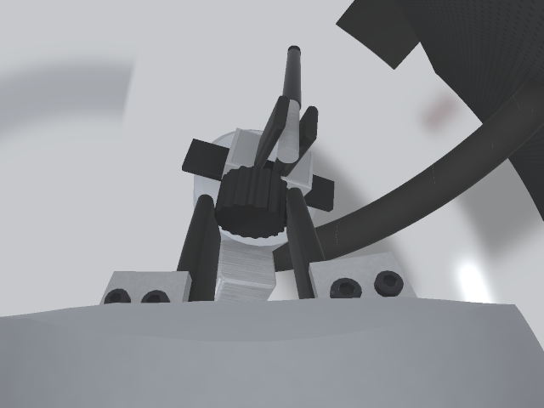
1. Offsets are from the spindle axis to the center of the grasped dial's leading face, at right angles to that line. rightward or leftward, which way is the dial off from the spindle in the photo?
leftward
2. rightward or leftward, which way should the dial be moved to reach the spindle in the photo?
rightward
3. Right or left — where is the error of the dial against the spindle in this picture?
Left
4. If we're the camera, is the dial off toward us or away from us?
away from us
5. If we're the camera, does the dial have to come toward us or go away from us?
toward us
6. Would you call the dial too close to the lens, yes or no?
No
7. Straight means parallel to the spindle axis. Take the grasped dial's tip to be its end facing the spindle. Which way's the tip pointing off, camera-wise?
Toward the camera.
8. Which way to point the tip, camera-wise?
Away from the camera.
